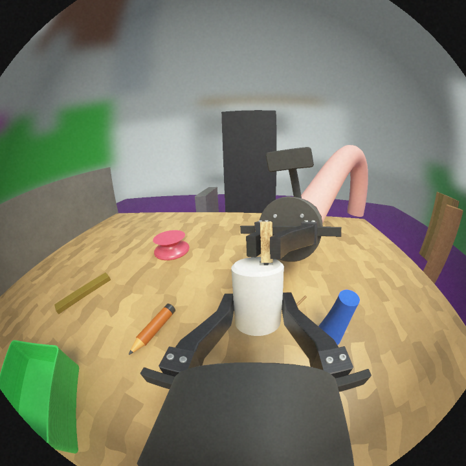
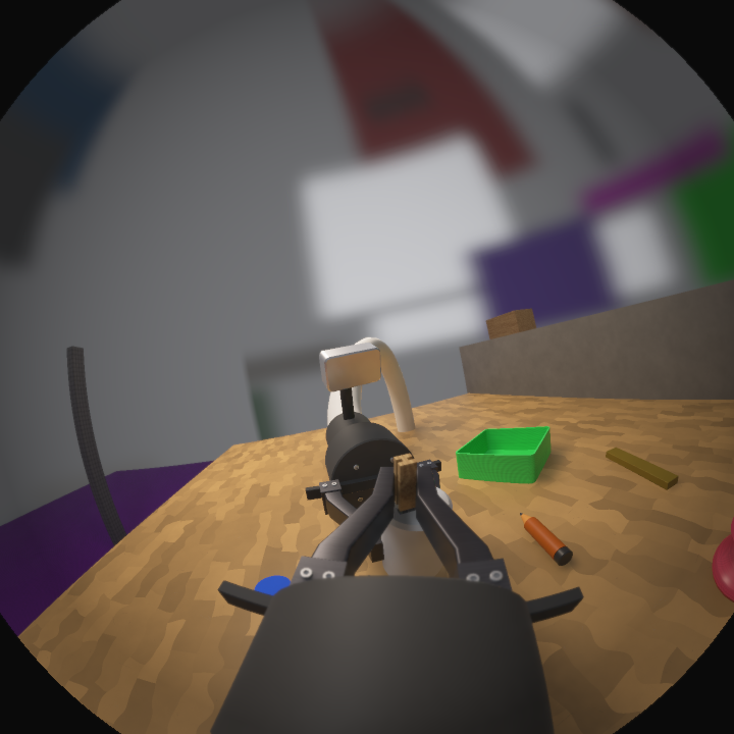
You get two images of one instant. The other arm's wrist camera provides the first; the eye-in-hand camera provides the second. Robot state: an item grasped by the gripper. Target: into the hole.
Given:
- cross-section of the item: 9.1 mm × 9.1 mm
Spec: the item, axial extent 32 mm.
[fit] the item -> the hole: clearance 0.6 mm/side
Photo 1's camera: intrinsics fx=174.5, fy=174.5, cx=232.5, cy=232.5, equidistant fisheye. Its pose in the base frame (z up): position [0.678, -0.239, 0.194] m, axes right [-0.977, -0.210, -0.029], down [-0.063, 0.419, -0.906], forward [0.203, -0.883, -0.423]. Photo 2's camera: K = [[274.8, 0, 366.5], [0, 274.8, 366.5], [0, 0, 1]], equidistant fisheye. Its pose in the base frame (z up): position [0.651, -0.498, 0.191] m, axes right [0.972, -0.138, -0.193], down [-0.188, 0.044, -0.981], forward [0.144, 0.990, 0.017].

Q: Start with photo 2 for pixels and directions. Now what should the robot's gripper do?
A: It's lined up and straight, so push it straight in.
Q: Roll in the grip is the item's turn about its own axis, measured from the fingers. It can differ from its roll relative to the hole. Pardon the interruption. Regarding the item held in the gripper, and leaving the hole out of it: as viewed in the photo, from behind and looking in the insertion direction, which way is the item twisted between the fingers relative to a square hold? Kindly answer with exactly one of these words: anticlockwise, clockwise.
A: anticlockwise
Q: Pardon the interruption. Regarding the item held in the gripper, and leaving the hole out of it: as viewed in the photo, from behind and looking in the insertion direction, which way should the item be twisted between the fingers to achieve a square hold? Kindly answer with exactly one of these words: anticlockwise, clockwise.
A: clockwise
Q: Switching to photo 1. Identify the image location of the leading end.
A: (266, 260)
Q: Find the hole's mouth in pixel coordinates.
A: (266, 263)
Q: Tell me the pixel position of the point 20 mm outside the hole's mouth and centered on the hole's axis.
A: (265, 239)
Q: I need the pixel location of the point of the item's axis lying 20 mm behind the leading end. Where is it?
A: (266, 236)
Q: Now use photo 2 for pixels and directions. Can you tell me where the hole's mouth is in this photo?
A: (405, 506)
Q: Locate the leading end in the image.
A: (404, 504)
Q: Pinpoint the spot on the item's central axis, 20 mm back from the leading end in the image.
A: (405, 477)
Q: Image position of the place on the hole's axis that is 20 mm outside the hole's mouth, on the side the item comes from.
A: (405, 479)
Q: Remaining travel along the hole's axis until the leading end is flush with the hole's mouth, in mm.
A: 2 mm
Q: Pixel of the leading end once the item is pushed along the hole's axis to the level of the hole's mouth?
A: (404, 506)
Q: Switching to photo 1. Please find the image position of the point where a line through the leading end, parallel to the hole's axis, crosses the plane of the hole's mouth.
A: (266, 262)
